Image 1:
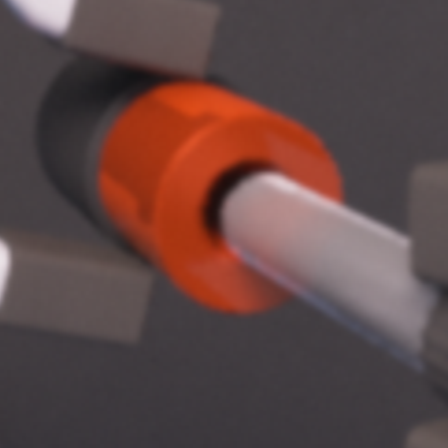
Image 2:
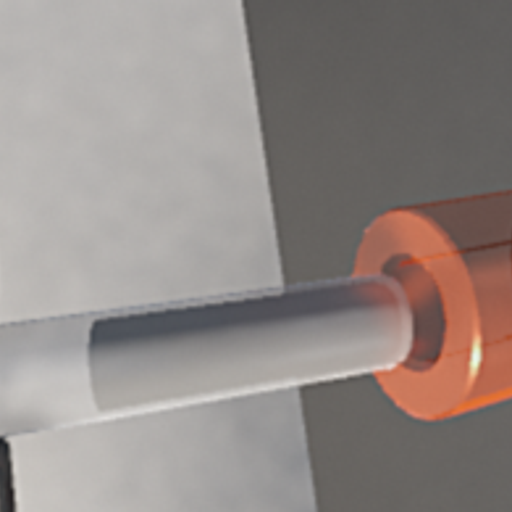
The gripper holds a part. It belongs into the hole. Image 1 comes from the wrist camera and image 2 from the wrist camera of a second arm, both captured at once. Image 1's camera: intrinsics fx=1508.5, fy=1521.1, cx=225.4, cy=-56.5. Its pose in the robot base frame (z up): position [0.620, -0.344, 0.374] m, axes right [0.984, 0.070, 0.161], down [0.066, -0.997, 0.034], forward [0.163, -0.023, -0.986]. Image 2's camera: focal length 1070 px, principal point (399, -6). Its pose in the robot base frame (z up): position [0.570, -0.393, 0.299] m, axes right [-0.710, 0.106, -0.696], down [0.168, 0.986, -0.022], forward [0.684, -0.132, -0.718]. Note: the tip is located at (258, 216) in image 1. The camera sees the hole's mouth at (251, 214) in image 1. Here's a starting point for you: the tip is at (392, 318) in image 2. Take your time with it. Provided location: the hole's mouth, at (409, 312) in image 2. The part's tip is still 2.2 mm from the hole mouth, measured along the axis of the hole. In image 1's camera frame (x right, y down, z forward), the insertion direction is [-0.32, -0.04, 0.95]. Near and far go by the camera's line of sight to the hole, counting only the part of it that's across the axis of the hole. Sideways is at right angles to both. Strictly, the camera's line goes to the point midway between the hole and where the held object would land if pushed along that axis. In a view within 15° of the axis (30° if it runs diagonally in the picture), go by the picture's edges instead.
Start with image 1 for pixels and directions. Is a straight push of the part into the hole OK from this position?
No. Swing the part's back end 7° left and 3° toward the top of the picture, pivoting on its tip. Then push it straight in.
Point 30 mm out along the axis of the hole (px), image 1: (366, 288)
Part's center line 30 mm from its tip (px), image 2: (94, 365)
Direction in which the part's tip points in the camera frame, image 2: [0.87, 0.01, 0.49]
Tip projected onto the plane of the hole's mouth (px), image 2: (409, 314)
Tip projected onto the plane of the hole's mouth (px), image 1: (251, 212)
